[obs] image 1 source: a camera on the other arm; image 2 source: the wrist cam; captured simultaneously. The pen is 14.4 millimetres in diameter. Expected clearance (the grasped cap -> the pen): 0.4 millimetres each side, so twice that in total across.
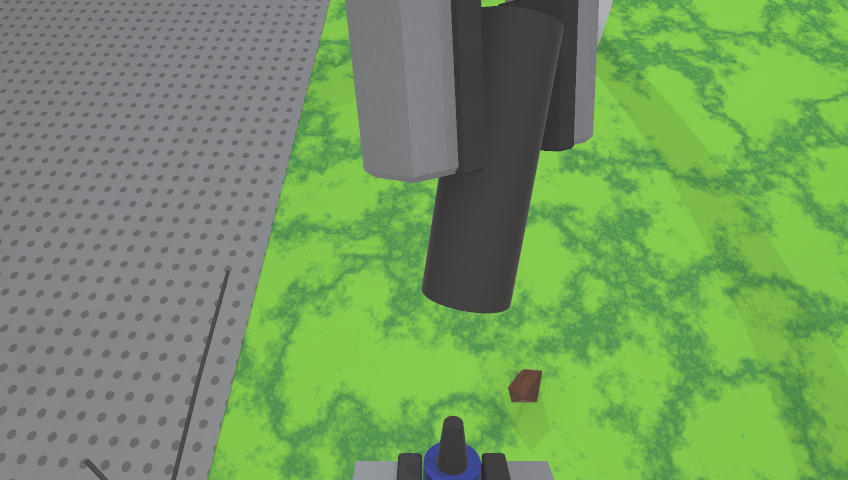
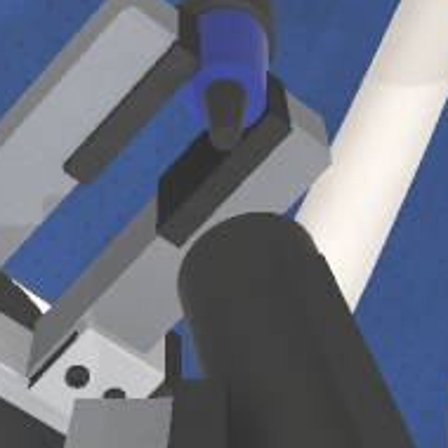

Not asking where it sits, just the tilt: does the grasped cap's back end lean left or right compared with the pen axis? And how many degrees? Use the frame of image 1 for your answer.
Right, 7.6 degrees
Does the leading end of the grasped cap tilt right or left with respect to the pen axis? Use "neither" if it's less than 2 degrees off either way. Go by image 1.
Left
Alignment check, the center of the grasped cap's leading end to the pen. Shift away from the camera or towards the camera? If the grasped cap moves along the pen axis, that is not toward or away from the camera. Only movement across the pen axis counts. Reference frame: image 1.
Towards
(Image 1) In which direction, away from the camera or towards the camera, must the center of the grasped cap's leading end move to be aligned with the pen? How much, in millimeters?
Towards, 2.5 mm
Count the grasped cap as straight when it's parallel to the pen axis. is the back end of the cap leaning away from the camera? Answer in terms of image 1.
yes
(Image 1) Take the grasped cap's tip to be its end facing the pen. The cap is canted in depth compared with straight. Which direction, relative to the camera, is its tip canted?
Toward the camera
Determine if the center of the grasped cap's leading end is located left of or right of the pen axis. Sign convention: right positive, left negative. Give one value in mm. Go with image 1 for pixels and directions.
1.7
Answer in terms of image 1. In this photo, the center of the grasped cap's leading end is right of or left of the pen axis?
Right
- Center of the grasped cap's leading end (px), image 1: (465, 297)
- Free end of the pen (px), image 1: (453, 422)
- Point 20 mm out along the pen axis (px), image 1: (455, 343)
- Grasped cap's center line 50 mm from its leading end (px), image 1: (510, 34)
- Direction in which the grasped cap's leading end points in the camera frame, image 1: [-0.15, 0.97, 0.18]
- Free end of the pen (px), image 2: (225, 138)
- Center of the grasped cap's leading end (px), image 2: (248, 272)
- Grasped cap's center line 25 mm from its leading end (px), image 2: (306, 430)
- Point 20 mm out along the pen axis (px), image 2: (224, 226)
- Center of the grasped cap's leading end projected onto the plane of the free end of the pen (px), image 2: (245, 135)
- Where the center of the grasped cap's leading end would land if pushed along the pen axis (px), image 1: (461, 415)
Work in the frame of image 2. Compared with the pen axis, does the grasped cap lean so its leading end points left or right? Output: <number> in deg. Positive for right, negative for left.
-13.0
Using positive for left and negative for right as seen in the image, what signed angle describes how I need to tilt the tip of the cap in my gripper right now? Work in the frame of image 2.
-13.0°
